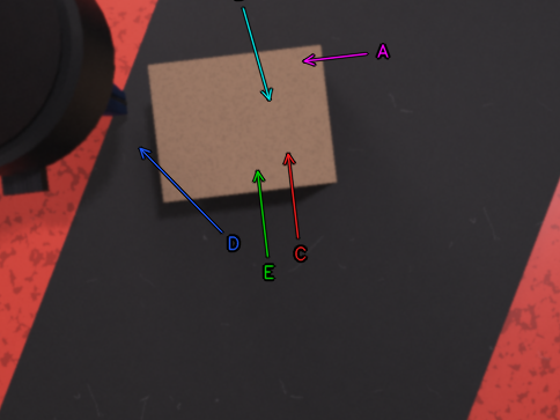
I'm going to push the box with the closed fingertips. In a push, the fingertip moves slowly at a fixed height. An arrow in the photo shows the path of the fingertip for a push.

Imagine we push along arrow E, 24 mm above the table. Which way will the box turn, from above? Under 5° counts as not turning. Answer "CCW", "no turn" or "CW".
no turn

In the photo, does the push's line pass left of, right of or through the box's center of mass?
Through it

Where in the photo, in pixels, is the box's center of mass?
[252, 130]
